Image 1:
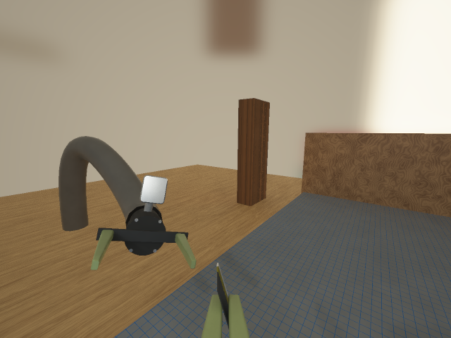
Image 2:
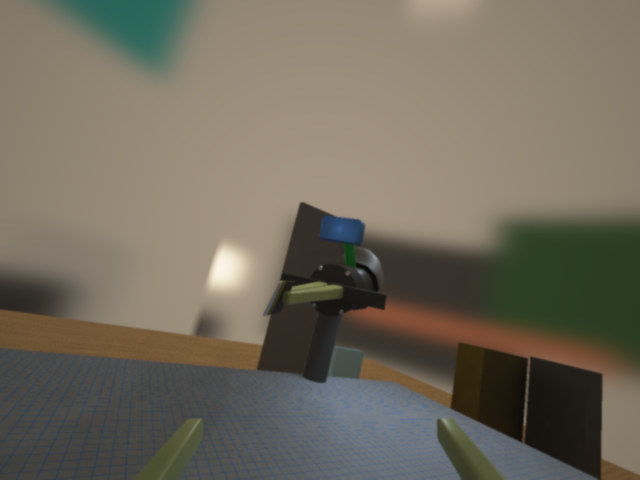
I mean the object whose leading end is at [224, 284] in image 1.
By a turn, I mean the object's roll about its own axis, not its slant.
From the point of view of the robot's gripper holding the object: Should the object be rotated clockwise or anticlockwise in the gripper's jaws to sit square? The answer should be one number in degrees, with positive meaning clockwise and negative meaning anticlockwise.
+17

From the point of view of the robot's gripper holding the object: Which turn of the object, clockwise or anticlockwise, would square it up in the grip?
clockwise

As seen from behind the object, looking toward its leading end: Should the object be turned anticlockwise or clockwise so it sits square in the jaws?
clockwise

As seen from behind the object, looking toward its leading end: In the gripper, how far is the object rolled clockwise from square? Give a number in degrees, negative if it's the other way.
-17
